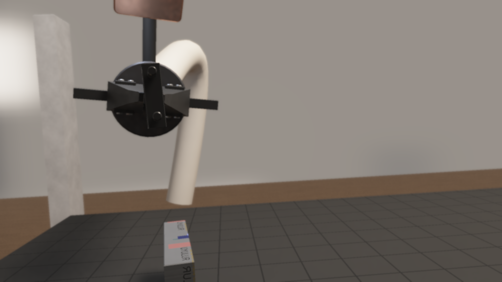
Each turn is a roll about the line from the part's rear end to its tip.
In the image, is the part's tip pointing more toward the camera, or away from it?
toward

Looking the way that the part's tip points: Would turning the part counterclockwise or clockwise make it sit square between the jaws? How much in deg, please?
10 degrees counterclockwise
